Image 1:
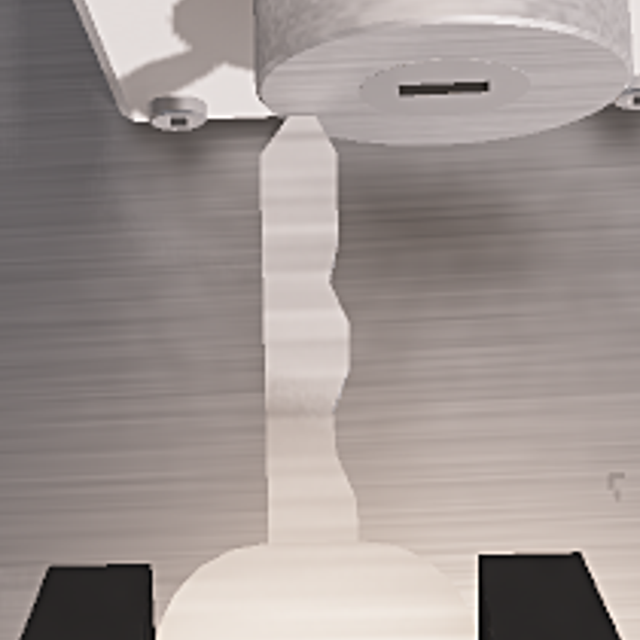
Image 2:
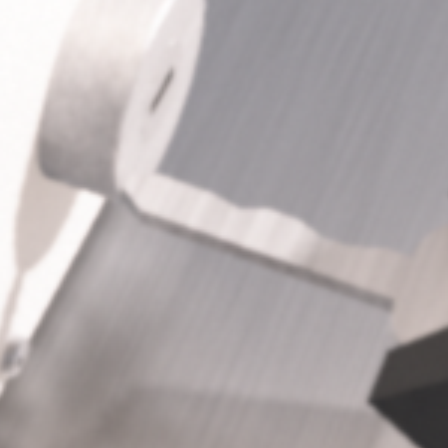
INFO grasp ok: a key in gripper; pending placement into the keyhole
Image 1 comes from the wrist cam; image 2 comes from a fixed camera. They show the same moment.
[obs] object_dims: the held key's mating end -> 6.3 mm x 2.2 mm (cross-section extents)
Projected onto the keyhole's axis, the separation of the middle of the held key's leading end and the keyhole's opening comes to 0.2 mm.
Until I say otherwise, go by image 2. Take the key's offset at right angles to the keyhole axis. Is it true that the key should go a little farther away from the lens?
Yes

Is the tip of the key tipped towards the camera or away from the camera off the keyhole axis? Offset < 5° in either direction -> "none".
none

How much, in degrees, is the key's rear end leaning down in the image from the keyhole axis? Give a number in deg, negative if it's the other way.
0

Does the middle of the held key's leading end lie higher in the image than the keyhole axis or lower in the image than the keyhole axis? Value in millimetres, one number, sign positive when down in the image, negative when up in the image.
12
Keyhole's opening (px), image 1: (444, 88)
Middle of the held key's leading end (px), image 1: (302, 120)
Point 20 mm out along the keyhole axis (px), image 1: (456, 360)
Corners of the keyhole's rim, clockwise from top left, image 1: (398, 84), (489, 80), (489, 91), (399, 95)
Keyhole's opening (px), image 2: (161, 91)
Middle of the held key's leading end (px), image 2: (125, 187)
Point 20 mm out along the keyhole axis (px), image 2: (332, 147)
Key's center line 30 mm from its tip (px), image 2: (387, 279)
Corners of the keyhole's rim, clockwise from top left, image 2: (172, 64), (171, 78), (150, 118), (151, 104)
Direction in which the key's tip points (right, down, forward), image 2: [-0.89, -0.29, 0.35]
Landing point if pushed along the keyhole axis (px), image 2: (124, 187)
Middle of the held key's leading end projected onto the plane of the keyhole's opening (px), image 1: (302, 118)
